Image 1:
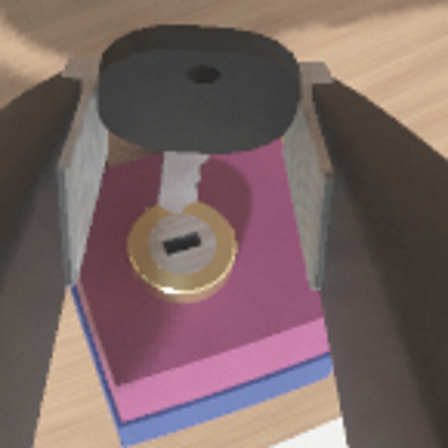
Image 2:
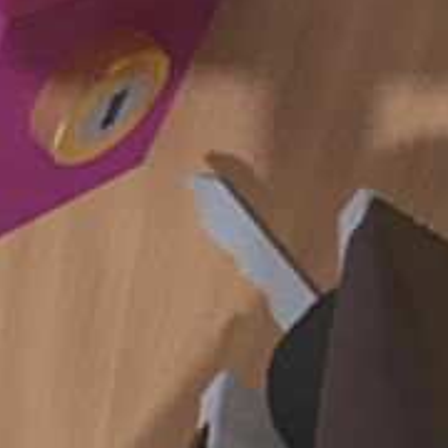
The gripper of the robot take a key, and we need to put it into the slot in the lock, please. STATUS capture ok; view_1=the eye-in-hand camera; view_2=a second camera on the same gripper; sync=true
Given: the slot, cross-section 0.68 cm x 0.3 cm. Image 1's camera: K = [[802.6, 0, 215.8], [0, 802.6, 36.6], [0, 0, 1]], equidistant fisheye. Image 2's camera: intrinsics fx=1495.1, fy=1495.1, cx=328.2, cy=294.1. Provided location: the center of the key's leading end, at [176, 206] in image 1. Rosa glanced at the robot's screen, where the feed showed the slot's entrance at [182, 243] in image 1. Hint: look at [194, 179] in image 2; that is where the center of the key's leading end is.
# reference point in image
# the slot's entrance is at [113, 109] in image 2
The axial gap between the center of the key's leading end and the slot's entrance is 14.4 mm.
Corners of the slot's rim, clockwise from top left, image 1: [161, 241], [197, 231], [202, 245], [167, 256]
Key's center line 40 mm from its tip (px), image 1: [201, 74]
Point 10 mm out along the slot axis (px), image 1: [183, 216]
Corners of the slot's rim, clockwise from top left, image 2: [113, 94], [130, 87], [114, 123], [97, 131]
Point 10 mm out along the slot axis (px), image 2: [167, 162]
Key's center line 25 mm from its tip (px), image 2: [318, 330]
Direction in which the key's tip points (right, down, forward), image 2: [-0.61, -0.74, 0.26]
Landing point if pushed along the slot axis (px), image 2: [117, 101]
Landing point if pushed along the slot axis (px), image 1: [175, 245]
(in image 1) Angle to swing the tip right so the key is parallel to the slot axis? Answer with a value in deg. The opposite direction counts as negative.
+3
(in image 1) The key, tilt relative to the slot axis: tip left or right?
Left
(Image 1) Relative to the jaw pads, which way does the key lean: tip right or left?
Left
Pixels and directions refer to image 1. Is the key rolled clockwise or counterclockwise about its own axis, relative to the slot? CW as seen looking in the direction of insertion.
Clockwise
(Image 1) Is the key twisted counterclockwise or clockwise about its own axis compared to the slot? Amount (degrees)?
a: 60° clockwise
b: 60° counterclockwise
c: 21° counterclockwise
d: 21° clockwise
d
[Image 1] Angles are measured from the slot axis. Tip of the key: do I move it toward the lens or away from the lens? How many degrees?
Toward the lens, 6°
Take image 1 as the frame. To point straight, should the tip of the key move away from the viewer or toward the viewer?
toward
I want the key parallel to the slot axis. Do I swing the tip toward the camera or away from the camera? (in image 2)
Toward
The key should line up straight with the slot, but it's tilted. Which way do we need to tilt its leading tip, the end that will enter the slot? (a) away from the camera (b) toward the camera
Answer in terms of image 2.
b
